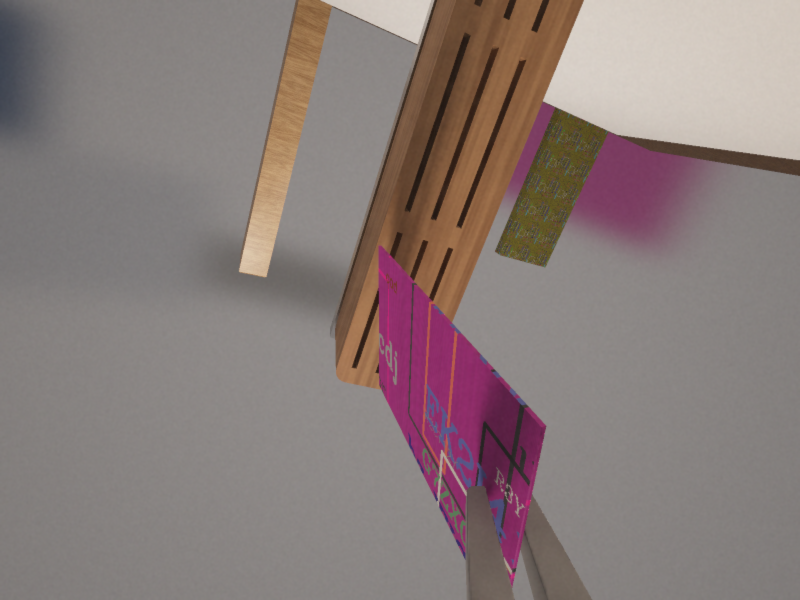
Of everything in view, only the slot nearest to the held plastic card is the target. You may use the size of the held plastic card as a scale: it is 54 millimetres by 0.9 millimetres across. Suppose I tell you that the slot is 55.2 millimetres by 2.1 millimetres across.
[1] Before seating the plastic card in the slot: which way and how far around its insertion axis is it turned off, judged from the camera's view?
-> counterclockwise 19°
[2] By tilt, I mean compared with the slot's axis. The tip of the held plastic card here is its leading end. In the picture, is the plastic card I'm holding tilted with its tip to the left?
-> Yes
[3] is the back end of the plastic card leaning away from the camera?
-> yes
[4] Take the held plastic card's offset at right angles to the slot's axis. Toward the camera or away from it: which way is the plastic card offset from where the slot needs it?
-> Away
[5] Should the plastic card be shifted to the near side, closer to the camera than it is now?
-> Yes
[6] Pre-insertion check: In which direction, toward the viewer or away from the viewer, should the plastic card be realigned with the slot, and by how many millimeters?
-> Toward the viewer, 1.5 mm
